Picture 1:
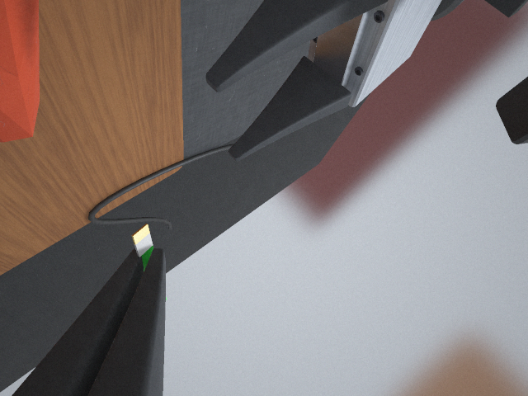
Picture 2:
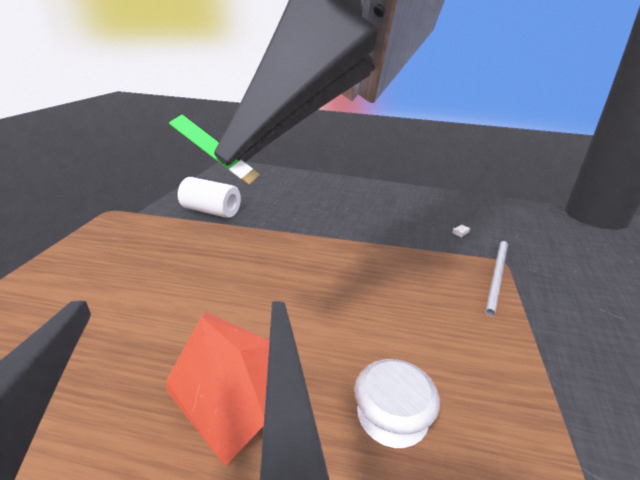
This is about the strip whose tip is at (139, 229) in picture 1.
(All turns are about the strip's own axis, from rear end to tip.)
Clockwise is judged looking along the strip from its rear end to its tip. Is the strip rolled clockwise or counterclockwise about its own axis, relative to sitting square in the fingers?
Counterclockwise
